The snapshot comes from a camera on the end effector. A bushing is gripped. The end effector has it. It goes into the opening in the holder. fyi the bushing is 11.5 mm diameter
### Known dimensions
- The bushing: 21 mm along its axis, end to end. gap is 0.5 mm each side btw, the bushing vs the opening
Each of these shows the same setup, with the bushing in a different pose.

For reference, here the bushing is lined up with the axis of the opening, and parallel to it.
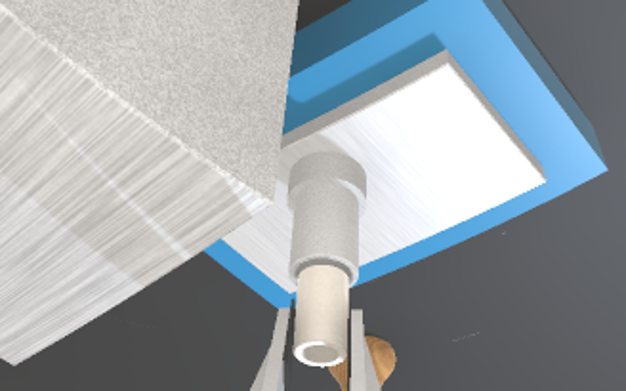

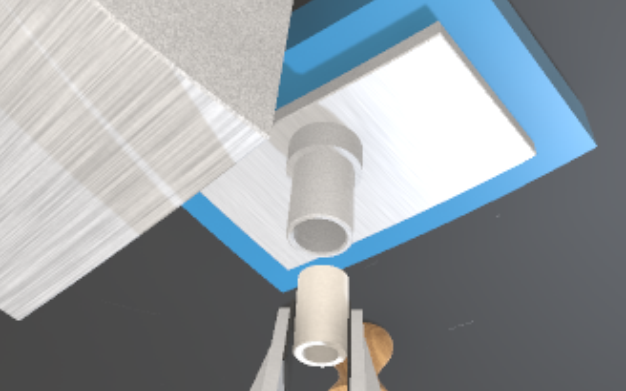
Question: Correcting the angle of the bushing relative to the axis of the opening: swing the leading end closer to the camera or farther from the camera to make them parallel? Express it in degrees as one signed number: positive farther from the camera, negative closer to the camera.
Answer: 1.9
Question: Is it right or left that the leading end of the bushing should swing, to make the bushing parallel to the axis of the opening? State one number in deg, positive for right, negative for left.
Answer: 0.6
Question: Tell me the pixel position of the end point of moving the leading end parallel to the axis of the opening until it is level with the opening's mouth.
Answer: (325,243)

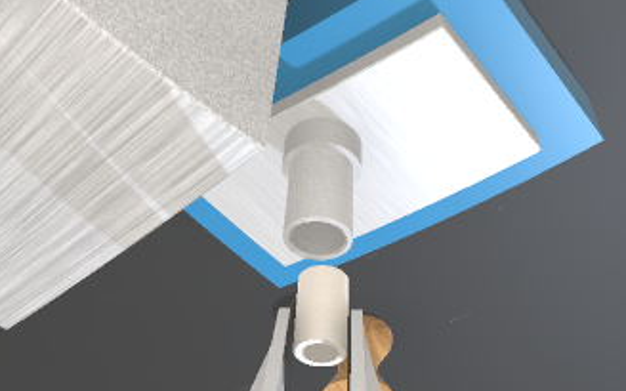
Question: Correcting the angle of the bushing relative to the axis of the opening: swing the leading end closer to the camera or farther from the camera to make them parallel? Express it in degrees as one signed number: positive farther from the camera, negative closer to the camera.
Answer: -2.4
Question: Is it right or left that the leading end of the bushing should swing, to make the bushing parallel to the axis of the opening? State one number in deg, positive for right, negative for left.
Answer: -0.2
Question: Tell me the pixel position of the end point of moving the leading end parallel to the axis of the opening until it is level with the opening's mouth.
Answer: (324,260)

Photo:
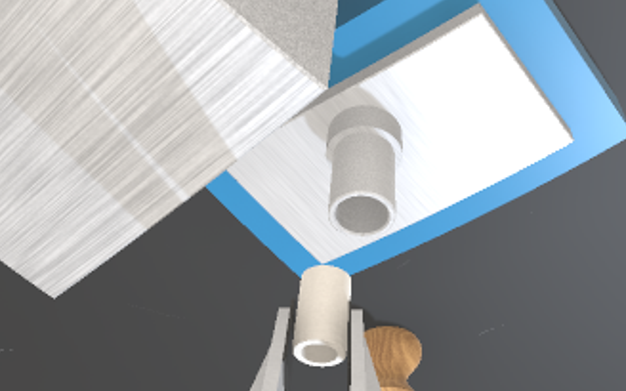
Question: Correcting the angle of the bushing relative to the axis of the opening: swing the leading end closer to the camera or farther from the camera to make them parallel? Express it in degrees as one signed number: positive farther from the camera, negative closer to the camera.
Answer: 3.6
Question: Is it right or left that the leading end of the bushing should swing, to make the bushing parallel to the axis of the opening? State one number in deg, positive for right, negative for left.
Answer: -0.7
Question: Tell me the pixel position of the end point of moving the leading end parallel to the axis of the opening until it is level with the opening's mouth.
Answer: (329,238)

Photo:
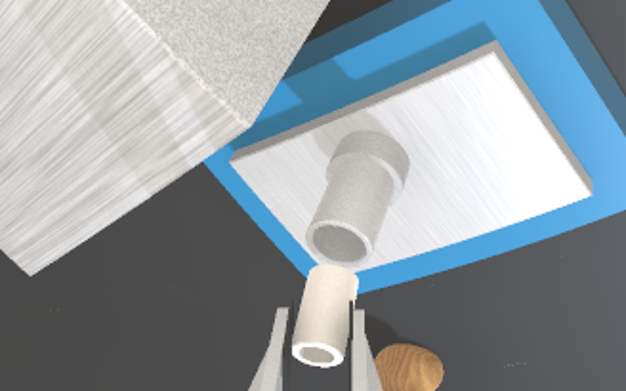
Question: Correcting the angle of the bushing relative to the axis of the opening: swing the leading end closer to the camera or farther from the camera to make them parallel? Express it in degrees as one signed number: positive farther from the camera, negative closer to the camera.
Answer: 5.6
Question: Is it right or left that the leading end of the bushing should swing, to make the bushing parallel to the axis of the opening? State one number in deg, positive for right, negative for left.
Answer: 7.4
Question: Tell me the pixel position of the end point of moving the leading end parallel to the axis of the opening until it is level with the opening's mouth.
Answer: (341,257)

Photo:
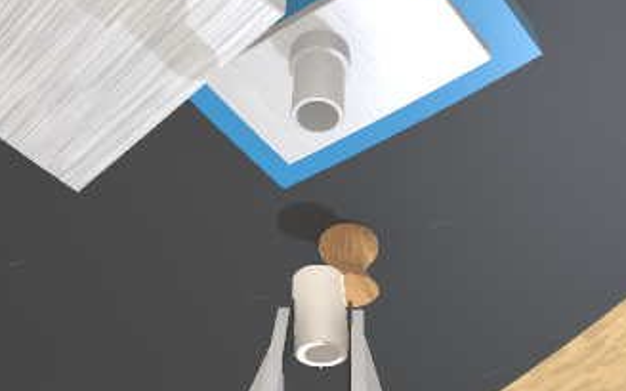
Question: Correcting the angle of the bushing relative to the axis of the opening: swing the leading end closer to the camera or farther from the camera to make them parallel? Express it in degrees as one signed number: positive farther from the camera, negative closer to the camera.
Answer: -0.1
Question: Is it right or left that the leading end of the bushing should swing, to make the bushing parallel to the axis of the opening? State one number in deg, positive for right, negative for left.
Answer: 3.5
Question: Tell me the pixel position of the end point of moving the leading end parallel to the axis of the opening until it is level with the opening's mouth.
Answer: (323,97)

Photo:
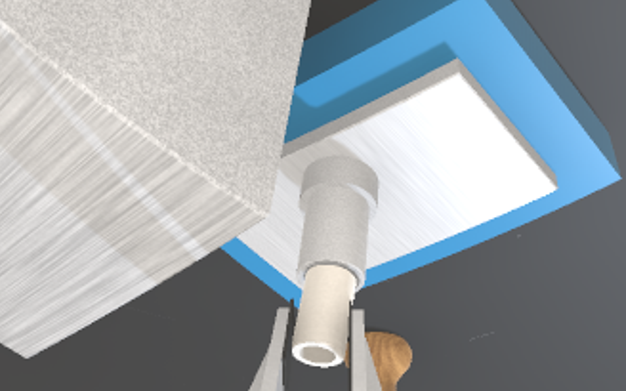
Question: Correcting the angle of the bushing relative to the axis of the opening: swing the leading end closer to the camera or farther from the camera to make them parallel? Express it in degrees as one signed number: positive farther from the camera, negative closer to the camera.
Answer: 1.5
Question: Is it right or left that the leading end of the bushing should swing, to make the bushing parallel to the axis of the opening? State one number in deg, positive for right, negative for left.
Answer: -3.3
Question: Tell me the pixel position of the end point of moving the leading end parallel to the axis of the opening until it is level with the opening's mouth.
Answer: (331,270)

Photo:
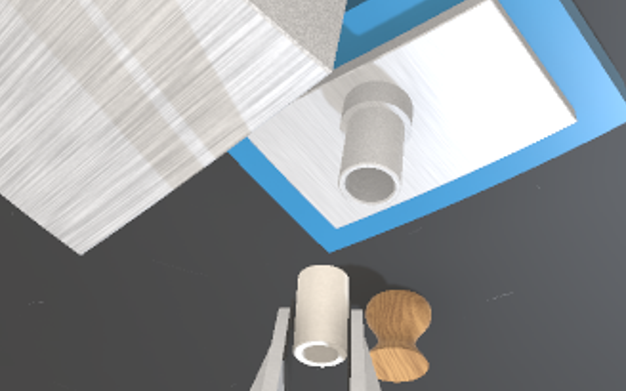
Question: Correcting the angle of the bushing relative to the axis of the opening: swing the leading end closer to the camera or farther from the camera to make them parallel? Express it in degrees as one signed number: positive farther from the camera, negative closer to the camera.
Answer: 1.6
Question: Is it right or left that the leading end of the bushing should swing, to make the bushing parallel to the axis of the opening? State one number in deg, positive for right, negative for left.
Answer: 5.1
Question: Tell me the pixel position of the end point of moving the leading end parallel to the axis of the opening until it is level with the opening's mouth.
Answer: (337,194)
